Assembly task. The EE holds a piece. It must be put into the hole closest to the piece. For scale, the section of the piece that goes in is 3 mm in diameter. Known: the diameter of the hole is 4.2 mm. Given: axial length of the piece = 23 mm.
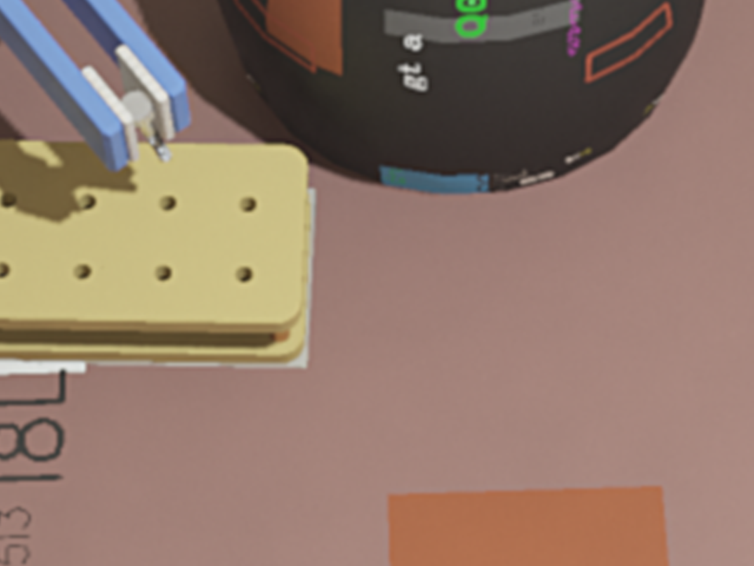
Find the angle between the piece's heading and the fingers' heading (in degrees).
89
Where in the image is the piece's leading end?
[165, 156]
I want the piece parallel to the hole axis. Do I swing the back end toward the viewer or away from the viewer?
away
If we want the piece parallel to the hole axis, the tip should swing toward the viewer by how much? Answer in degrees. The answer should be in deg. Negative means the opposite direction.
4
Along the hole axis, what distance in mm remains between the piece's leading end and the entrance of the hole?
18 mm
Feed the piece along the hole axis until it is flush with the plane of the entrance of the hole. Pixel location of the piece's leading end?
[172, 200]
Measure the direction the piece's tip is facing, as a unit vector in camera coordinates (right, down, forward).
[0.17, 0.26, 0.95]
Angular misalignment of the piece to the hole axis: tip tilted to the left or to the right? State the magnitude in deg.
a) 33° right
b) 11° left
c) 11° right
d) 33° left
c
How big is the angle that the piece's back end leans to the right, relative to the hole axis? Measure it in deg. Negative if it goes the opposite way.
-11
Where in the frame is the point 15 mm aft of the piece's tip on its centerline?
[146, 124]
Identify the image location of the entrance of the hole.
[167, 203]
